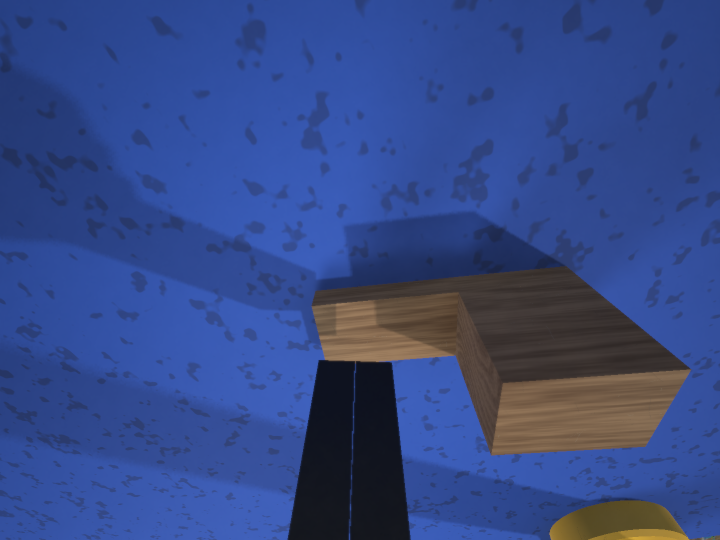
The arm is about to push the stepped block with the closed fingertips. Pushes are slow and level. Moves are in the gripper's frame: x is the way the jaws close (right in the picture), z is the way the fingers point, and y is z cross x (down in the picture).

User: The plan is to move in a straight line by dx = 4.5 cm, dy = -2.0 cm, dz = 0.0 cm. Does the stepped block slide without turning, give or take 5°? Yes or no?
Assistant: No

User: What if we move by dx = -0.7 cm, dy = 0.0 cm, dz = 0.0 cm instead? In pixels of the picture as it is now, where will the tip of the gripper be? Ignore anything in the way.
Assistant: (335, 378)

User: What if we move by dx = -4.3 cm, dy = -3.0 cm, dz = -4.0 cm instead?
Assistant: (138, 431)

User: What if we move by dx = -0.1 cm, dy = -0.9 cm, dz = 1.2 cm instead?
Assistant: (352, 337)

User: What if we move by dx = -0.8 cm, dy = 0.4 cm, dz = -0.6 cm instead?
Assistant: (330, 399)

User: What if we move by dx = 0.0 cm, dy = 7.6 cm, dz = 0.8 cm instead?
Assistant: (351, 469)
